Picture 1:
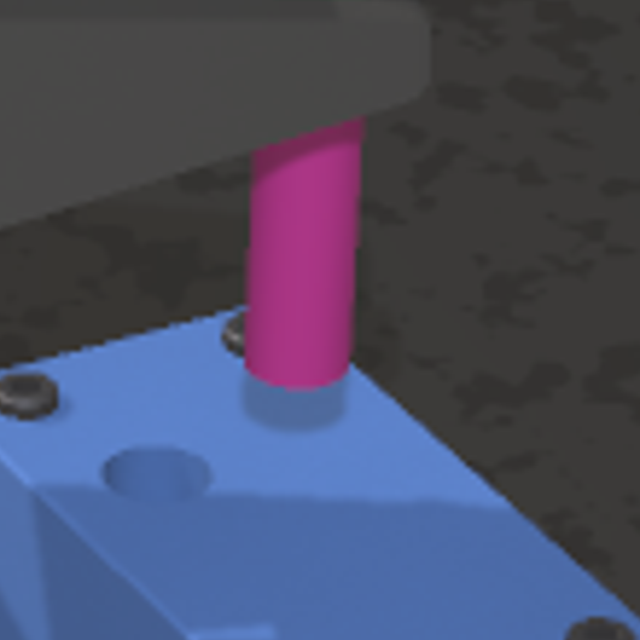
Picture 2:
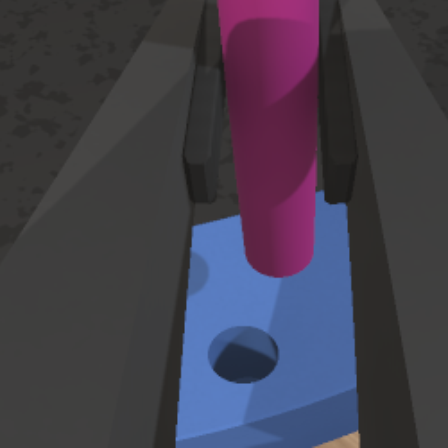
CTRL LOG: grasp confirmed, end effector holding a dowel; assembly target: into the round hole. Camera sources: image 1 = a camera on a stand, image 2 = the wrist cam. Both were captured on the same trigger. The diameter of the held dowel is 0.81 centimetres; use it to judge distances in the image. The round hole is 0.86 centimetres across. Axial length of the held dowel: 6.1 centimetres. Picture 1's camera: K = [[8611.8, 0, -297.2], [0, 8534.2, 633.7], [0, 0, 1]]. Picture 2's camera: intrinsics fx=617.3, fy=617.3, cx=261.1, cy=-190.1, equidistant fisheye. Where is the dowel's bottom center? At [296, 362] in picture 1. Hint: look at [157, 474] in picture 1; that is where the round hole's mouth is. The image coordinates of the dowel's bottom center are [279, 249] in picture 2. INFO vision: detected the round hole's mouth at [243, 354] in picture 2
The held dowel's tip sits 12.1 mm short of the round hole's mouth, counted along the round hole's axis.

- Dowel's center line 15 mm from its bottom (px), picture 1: [305, 189]
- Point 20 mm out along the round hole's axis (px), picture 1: [167, 251]
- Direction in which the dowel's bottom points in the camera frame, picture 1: [-0.01, 0.86, 0.52]
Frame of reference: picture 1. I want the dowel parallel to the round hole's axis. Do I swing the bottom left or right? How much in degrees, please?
0 deg
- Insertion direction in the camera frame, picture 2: [0.01, 0.95, 0.31]
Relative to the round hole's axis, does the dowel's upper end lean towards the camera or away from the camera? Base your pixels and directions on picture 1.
Away
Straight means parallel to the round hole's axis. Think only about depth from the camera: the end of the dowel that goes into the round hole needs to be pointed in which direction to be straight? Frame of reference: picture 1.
Away from the camera
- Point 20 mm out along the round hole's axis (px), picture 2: [236, 287]
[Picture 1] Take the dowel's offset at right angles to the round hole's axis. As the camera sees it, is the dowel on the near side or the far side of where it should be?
the near side
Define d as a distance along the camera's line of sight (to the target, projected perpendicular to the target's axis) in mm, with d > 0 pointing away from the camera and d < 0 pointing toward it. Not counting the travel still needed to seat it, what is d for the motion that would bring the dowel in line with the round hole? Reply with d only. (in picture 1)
2.3
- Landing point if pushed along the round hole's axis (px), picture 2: [278, 292]
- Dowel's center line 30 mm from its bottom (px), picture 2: [271, 73]
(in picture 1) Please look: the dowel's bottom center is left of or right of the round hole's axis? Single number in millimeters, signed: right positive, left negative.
10.2
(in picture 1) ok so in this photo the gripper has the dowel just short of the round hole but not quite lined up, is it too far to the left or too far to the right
too far to the right
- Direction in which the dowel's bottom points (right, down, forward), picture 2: [0.04, 0.95, 0.31]
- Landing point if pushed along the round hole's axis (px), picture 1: [289, 496]
